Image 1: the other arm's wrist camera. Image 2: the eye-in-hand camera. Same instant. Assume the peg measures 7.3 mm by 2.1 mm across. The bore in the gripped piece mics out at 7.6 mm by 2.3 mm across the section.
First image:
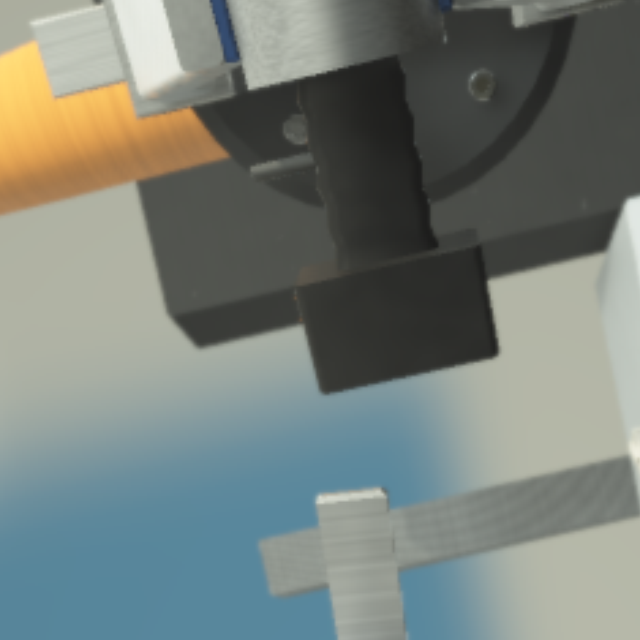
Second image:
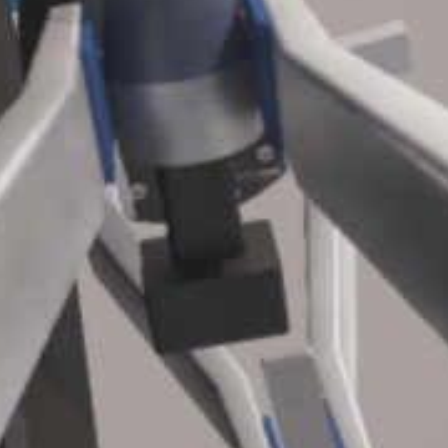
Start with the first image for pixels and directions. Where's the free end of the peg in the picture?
[351, 492]
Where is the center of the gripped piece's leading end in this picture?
[410, 363]
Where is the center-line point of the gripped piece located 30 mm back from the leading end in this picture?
[339, 31]
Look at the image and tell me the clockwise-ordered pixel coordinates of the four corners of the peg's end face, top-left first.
[321, 493], [381, 487], [381, 490], [320, 496]
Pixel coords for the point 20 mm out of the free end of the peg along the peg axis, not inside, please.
[321, 289]
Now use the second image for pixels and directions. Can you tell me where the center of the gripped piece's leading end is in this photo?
[219, 319]
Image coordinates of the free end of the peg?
[285, 354]
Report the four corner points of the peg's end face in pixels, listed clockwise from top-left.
[263, 357], [306, 347], [307, 351], [264, 361]
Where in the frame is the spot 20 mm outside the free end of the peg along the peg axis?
[255, 235]
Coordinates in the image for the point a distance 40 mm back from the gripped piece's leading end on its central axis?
[174, 44]
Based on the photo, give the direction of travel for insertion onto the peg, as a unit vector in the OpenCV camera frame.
[0.22, 0.90, 0.37]
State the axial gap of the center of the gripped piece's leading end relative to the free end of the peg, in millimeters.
11.3 mm
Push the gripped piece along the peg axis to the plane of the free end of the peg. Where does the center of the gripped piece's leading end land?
[237, 386]
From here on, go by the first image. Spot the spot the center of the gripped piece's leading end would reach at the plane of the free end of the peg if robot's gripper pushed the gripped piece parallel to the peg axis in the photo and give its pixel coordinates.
[423, 471]
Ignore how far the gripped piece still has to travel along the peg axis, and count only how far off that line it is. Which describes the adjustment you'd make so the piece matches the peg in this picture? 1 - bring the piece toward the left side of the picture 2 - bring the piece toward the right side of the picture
1
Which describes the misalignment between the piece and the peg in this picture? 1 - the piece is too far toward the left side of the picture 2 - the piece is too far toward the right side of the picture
2
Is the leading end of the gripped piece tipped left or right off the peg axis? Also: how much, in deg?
right, 5 degrees
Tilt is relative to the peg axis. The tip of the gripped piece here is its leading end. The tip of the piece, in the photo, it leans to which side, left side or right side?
right
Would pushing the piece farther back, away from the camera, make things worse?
Yes
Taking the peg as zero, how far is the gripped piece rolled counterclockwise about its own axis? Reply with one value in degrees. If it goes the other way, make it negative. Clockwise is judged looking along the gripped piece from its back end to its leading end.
1
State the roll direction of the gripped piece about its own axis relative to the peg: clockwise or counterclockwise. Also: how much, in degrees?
counterclockwise, 1 degree
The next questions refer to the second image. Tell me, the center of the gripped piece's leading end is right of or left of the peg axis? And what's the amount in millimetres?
left, 7.6 mm
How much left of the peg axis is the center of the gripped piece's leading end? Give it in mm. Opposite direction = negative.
7.6
